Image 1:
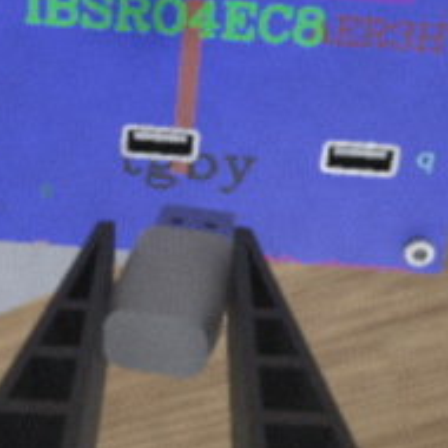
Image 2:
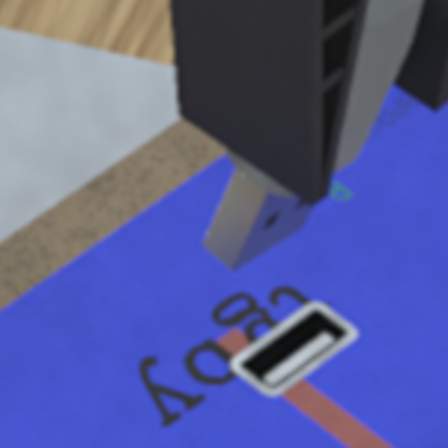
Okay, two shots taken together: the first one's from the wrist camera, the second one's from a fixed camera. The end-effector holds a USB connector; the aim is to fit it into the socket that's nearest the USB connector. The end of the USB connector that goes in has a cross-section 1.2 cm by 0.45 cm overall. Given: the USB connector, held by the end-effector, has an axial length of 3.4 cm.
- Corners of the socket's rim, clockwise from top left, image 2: [237, 365], [316, 307], [350, 333], [271, 391]
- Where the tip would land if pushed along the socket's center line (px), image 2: [228, 370]
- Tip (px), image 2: [252, 237]
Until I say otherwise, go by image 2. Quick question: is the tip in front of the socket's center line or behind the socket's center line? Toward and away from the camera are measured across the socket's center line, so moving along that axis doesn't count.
In front
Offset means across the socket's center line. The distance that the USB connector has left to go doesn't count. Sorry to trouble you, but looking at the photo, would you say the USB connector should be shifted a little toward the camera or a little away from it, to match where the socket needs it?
away
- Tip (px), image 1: [198, 219]
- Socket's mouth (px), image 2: [294, 349]
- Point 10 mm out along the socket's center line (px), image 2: [307, 284]
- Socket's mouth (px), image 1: [160, 143]
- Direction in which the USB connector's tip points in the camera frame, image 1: [0.17, -0.25, 0.95]
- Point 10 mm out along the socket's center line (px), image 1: [157, 170]
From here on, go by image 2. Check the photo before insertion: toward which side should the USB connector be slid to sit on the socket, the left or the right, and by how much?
The right, 6.3 mm
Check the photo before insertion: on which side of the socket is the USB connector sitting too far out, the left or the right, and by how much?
The left, 6.3 mm
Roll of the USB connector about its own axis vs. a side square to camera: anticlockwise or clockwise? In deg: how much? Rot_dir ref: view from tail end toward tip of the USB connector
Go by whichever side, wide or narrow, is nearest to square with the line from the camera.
Clockwise, 24 degrees
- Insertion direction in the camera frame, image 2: [-0.07, 0.61, 0.79]
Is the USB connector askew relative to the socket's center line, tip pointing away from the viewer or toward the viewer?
Toward
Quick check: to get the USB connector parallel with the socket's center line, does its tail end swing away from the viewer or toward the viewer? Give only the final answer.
Toward
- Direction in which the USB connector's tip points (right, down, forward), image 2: [-0.26, 0.63, 0.73]
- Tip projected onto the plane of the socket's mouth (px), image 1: [198, 158]
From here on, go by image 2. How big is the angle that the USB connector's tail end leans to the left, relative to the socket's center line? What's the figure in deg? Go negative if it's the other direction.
-11
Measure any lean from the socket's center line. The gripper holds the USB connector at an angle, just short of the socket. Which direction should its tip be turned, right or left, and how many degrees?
Right, 11 degrees
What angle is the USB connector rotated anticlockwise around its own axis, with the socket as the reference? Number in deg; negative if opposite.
2
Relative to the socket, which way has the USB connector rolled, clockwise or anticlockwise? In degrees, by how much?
Anticlockwise, 2 degrees
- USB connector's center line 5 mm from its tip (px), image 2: [268, 202]
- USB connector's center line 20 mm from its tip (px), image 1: [175, 284]
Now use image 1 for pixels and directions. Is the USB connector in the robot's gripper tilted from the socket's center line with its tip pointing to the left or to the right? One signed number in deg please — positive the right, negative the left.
10
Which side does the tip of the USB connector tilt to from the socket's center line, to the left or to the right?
Right
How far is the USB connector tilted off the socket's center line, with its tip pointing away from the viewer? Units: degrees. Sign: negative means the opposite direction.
6
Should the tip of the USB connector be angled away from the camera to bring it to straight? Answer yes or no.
no
